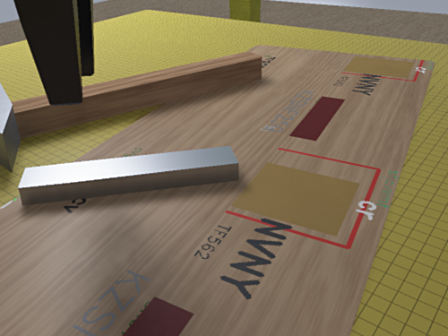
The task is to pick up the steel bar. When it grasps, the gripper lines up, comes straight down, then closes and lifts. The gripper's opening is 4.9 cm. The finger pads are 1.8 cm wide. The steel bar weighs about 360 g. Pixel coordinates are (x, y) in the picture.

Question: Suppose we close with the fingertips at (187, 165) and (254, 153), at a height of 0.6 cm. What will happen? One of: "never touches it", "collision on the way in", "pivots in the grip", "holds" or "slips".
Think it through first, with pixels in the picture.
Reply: Way in: a finger hits the steel bar at (190, 162).
Answer: collision on the way in
